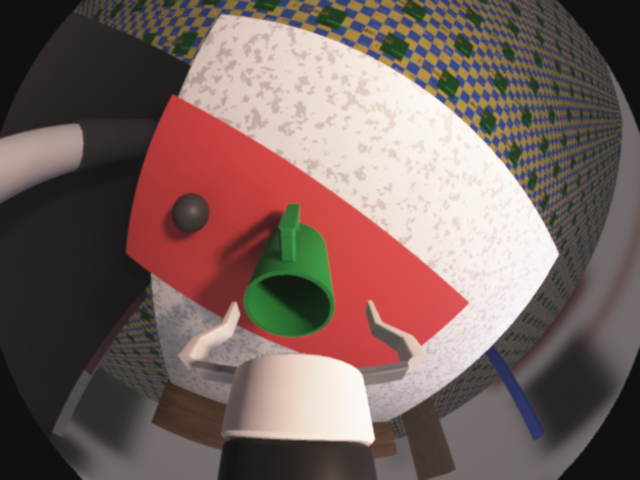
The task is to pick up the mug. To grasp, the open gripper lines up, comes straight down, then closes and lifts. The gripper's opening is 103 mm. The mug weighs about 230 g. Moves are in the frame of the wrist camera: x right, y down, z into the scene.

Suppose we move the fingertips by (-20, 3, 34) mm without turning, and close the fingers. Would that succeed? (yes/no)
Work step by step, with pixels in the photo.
Open fingertips: (232, 299) and (337, 299)
Their height above the table: 74 mm
Way in: clear.
The fingers overlap it by 25 mm from their tips.
Width at the pads: 72 mm
Once gripped, the pads press on it about 10° from head-on.
Weight: about 230 g
Center of mass: (292, 266), 20 mm horizontally from the middle of where it's gripped
The pads can hold that.
Answer: yes
